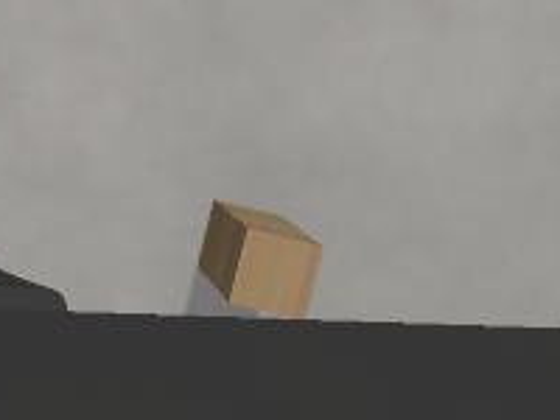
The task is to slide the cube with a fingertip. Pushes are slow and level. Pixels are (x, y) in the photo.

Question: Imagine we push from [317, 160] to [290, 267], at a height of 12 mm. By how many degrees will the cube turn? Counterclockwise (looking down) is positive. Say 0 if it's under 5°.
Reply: -42
